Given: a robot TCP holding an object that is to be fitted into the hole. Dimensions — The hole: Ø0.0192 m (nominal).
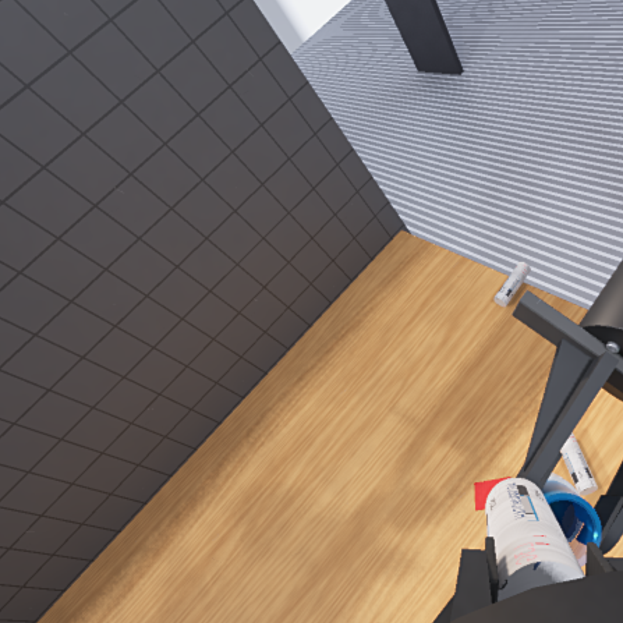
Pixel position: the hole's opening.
[564, 531]

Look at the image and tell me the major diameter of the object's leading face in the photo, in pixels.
61

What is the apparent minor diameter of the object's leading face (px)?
60

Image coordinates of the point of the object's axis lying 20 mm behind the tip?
[522, 531]

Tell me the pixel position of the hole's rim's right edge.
[594, 531]

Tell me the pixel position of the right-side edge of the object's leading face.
[546, 508]

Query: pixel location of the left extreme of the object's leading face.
[485, 508]

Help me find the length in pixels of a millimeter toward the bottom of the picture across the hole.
3.3

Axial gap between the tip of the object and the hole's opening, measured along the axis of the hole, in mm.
1.1 mm

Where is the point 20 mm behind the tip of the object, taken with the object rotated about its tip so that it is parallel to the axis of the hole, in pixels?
[523, 523]

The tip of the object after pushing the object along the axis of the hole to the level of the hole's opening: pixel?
[515, 507]

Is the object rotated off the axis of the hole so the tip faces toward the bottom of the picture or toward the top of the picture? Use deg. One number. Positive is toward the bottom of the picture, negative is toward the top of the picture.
-6

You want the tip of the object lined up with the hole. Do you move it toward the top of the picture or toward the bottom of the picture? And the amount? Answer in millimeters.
7.5 mm down
